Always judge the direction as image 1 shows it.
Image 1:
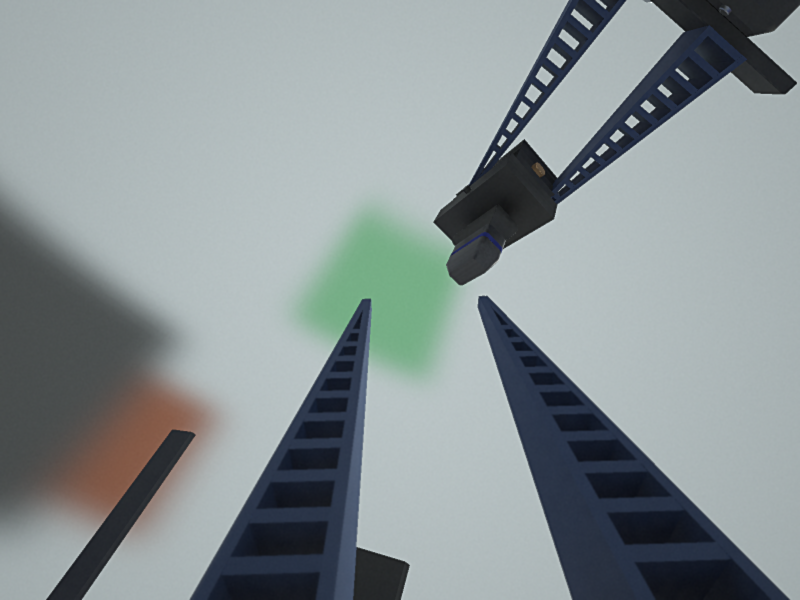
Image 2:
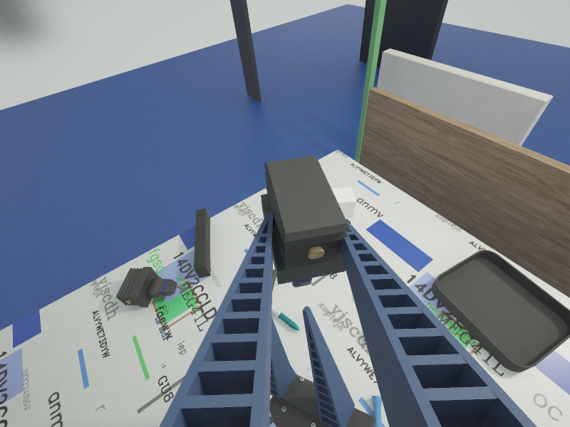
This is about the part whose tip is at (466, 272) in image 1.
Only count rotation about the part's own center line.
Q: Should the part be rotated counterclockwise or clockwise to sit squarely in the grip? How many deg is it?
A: 11° counterclockwise
